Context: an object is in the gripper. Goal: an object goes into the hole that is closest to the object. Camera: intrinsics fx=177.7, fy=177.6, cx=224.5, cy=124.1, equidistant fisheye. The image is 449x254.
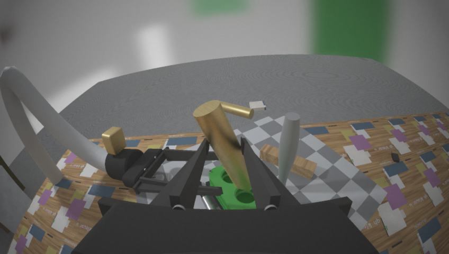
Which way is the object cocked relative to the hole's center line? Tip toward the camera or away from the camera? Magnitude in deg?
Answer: 5° away
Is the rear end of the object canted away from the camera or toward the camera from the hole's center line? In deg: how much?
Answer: 5° toward
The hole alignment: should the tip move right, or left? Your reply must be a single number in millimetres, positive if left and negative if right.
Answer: 0.9
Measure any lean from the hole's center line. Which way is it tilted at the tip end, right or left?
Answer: right
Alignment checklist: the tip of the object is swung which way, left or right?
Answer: right
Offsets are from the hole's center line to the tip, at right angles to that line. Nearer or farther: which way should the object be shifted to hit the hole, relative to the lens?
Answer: Farther
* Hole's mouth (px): (246, 193)
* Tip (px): (248, 187)
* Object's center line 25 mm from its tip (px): (241, 175)
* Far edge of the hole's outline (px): (247, 185)
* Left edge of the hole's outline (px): (235, 192)
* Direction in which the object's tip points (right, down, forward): [0.39, 0.79, 0.48]
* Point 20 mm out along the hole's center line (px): (247, 185)
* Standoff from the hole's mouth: 25.1 mm
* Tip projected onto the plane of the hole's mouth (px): (246, 198)
